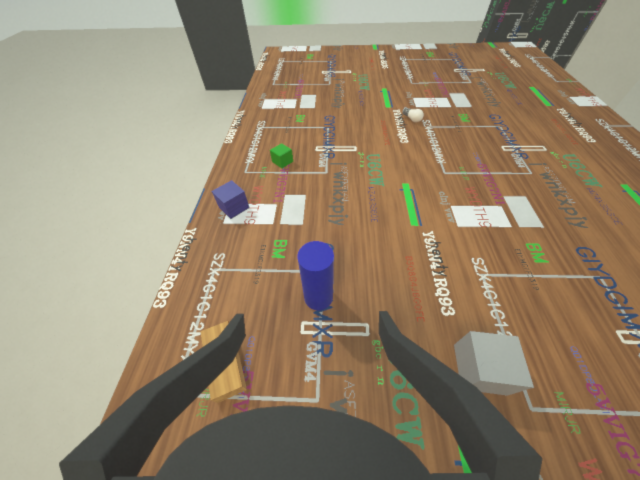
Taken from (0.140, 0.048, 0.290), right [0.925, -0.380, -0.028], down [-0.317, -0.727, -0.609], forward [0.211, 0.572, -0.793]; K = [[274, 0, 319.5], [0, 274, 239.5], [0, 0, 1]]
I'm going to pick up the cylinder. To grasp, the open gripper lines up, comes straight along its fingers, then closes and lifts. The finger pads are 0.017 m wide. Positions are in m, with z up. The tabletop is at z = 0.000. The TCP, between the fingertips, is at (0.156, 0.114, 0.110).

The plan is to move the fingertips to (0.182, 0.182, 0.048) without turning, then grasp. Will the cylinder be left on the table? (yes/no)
no
